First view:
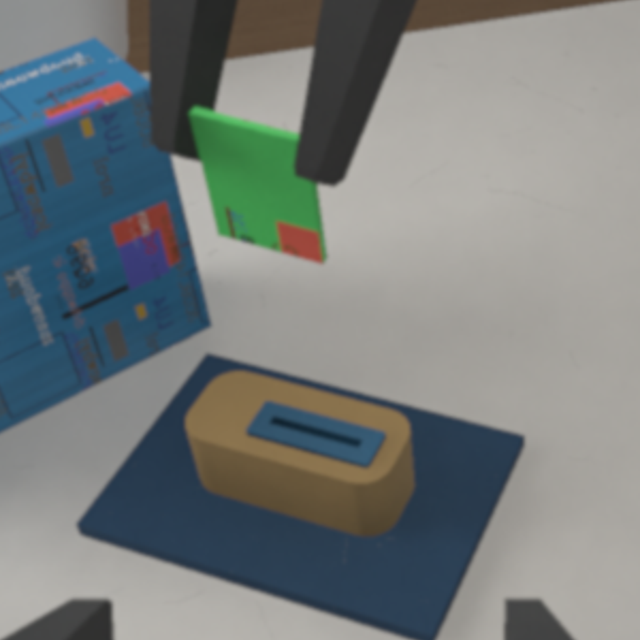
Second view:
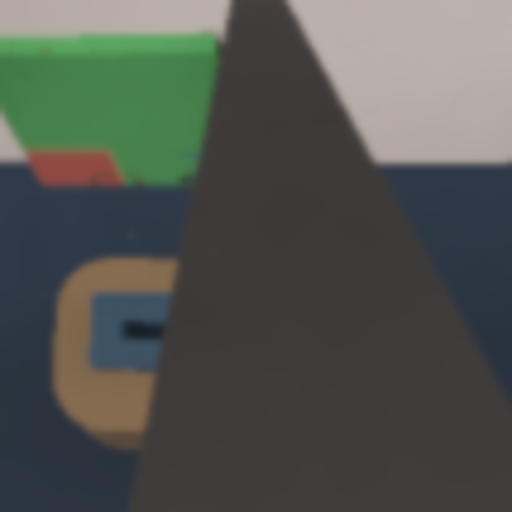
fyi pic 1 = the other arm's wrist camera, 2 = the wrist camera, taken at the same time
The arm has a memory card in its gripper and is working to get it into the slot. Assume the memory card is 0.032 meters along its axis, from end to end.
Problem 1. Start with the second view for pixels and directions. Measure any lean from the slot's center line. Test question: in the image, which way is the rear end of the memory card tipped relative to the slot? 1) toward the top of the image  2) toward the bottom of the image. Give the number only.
1
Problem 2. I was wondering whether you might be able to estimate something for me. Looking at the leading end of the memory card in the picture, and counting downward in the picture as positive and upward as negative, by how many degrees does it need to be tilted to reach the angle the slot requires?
-6.1°
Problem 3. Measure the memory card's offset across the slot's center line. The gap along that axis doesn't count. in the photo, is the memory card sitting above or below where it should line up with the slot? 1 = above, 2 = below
1
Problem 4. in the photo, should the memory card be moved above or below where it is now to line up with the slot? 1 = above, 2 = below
2
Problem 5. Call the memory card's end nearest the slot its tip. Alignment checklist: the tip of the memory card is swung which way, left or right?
right
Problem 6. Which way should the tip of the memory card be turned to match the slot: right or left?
Left
